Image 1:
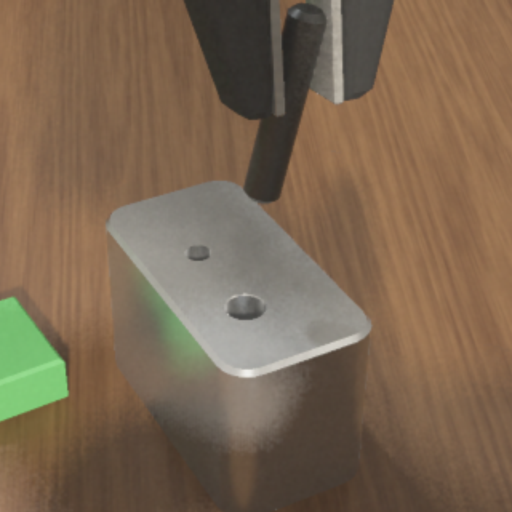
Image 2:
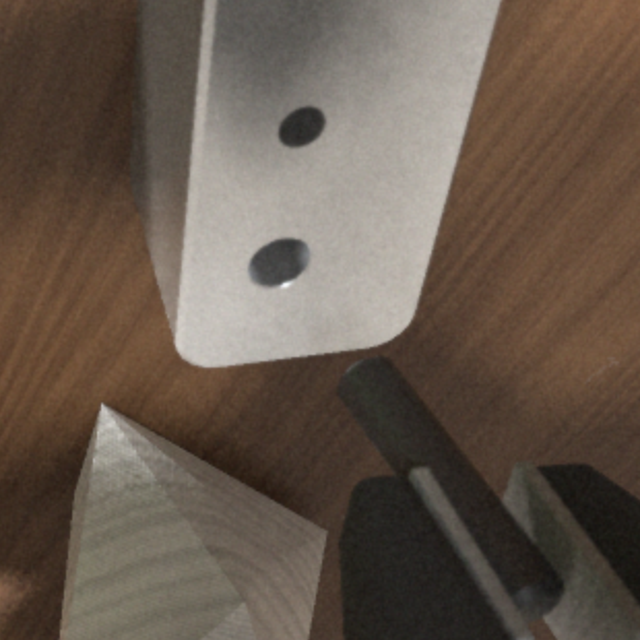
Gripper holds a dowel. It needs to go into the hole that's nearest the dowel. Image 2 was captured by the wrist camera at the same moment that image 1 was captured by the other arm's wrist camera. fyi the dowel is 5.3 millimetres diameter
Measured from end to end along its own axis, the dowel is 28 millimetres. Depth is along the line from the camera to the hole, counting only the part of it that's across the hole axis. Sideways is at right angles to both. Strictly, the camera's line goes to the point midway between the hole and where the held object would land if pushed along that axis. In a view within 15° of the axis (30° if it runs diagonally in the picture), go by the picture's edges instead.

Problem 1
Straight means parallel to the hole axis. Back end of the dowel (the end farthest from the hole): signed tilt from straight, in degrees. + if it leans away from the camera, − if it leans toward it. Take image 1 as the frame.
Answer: 5°

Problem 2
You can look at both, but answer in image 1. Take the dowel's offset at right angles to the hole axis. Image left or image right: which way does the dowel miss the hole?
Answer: Image right

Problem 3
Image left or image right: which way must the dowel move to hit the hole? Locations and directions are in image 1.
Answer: Image left

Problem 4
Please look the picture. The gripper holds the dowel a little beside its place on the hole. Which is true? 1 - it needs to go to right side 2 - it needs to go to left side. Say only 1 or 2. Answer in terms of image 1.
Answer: 2

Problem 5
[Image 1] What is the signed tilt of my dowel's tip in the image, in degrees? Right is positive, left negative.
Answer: -12°

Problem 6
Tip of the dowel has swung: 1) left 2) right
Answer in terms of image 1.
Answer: 1

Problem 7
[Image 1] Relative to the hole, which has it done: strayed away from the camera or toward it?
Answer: away

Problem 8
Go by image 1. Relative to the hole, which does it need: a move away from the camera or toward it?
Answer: toward

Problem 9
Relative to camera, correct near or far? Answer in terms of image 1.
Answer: Near
